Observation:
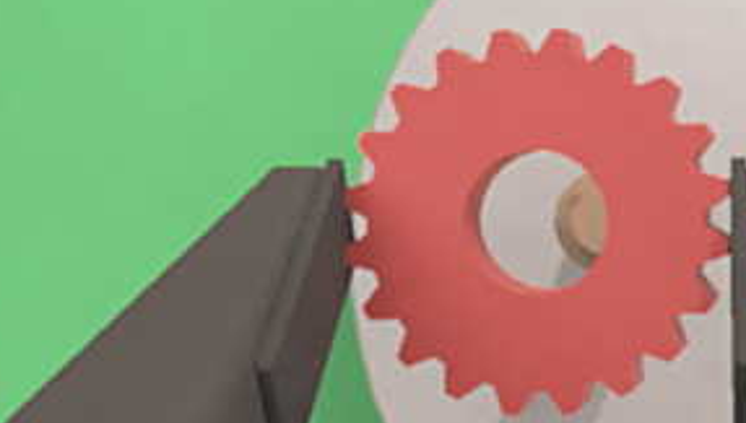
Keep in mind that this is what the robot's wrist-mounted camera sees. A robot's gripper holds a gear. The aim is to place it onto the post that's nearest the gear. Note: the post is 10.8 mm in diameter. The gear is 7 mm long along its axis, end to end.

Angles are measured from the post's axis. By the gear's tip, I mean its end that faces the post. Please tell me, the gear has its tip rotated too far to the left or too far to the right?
Too far to the right.

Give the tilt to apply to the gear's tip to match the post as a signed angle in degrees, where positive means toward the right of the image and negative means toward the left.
-4°

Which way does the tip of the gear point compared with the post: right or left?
Right

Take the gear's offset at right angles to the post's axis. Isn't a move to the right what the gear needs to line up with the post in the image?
Yes

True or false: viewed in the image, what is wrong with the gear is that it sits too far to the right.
False

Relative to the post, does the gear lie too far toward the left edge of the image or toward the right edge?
It lies too far toward the left edge.
